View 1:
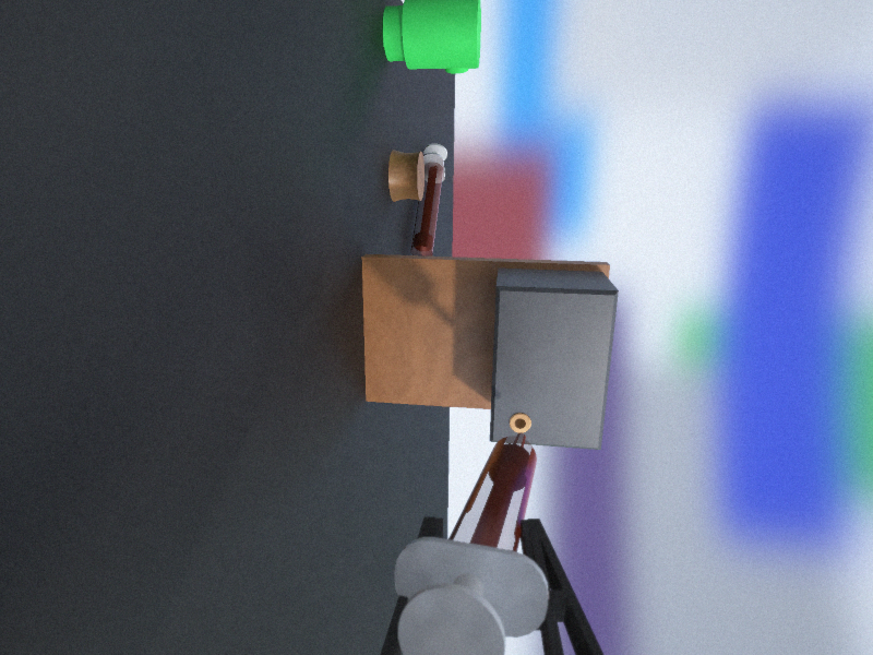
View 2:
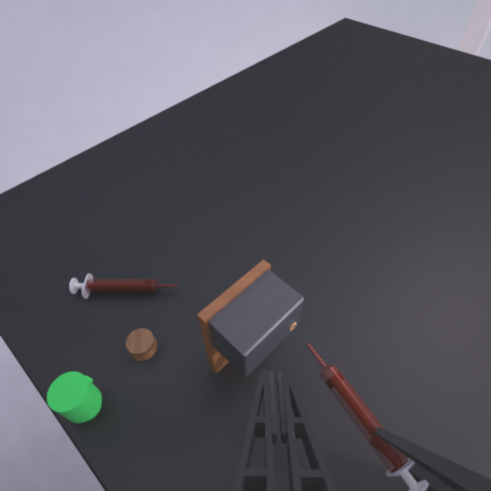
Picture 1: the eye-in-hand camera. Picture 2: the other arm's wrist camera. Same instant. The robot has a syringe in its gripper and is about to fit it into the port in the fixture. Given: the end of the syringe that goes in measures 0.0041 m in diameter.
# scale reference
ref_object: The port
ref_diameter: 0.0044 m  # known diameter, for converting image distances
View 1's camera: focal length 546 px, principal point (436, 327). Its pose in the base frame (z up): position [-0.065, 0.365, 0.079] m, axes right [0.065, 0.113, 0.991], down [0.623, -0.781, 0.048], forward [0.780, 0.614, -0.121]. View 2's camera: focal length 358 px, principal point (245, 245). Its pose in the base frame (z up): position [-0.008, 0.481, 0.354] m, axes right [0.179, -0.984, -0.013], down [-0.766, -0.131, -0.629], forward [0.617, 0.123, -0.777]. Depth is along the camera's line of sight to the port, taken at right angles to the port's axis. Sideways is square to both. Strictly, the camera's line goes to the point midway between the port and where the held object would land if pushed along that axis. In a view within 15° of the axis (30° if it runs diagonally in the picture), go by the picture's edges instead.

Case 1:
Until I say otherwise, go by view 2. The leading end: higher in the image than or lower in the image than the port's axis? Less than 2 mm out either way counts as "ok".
lower
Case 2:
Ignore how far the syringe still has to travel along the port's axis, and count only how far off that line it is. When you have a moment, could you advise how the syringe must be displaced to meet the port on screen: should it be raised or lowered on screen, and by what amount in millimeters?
Raised, 3 mm
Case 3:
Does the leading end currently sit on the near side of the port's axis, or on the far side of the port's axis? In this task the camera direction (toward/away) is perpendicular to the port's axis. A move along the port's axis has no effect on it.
near side
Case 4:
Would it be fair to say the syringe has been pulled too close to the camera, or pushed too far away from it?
pulled
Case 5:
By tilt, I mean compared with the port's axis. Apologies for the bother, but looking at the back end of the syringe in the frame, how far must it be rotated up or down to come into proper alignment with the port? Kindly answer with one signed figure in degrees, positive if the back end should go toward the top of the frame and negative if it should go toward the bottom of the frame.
+13.1°
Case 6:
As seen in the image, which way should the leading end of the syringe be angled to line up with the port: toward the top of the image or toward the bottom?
bottom
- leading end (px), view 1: (521, 437)
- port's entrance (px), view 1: (520, 423)
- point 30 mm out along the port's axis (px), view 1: (521, 463)
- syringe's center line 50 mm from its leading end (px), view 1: (503, 489)
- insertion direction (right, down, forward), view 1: [0.13, -0.28, 0.95]
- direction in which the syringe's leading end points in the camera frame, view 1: [0.25, -0.09, 0.96]
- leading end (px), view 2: (307, 344)
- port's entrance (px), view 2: (293, 327)
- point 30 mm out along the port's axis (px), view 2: (323, 352)
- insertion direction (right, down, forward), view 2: [-0.71, -0.55, 0.45]
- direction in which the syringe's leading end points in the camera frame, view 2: [-0.55, -0.72, 0.43]
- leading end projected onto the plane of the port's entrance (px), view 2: (290, 329)
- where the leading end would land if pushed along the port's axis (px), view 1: (520, 415)
